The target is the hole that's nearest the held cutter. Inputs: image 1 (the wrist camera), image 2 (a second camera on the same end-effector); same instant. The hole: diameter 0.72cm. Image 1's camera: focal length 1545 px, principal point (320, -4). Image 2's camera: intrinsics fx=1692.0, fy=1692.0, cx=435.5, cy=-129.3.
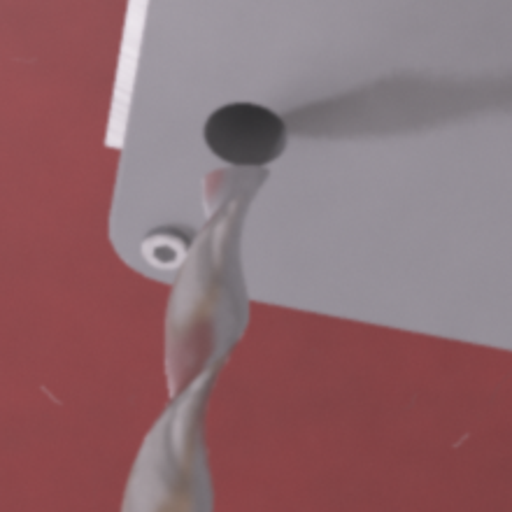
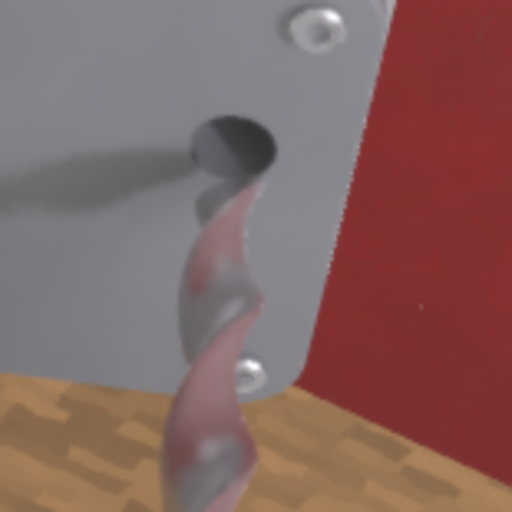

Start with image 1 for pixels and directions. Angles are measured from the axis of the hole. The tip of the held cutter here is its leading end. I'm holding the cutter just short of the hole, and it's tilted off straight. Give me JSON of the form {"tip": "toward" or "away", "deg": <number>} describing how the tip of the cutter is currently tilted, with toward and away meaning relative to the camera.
{"tip": "toward", "deg": 11}
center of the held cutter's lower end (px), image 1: (235, 177)
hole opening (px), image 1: (245, 135)
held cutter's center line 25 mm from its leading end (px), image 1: (178, 455)
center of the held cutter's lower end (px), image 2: (230, 194)
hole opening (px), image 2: (233, 148)
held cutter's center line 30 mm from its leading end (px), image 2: (208, 466)
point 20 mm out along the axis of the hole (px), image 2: (207, 340)
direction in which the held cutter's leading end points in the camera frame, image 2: [-0.07, -0.40, 0.91]
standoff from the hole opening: 0.0053 m
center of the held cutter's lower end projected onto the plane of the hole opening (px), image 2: (236, 148)
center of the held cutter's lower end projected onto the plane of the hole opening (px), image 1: (242, 135)
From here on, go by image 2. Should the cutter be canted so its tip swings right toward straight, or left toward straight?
Right
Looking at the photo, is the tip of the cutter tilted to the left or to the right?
To the left.
